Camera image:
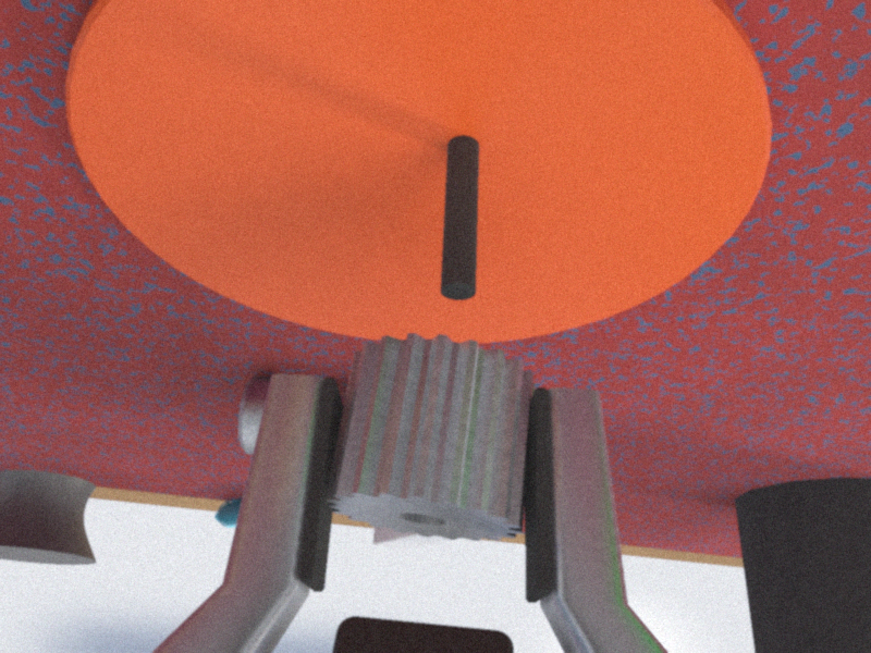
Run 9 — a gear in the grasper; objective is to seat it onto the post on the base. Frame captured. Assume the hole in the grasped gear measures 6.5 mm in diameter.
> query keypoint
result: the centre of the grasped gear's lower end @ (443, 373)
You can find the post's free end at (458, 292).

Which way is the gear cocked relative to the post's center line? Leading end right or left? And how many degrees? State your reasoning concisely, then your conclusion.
Leading end at (443, 373)
20 mm back along its center line: (423, 510)
If it were straight, that would be at (437, 511)
The difference has a component of 13.9 px left
At about 7.47 px/mm, that's 13.9 / 7.47 = 1.9 mm
Its rear end leans asin(1.9 / 20) = 5° that way, so its leading end points right
=> right, 5°

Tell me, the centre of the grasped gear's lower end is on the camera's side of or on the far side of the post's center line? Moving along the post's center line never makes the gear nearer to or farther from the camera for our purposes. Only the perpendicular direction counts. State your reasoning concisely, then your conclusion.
Leading end at (443, 373), post at (458, 292)
Gap along the axis ≈ 11.5 mm
Pushed straight on, it lands at (446, 304)
Its miss has a component of 12.7 px away from the camera
Scale that way ≈ 3.15 px/mm
Offset = 12.7 / 3.15 = 4.0 mm
=> far side

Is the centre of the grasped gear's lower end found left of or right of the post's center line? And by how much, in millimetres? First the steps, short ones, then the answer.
Leading end at (443, 373), post at (458, 292)
Gap along the axis ≈ 11.5 mm
Pushed straight on, it lands at (446, 304)
Its miss has a component of 11.2 px left
Scale that way ≈ 6.63 px/mm
Offset = 11.2 / 6.63 = 1.7 mm
=> left, 1.7 mm

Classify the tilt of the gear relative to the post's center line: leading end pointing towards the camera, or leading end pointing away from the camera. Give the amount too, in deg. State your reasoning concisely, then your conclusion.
If it were straight, the gear would be seen about 68° from end-on
It's seen about 68° from end-on
Its rear end leans 68 - 68 = 0°
=> 0°

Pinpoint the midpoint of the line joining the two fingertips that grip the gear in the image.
(434, 397)

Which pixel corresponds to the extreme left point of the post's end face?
(440, 291)

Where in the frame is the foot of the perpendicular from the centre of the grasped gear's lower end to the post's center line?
(455, 363)
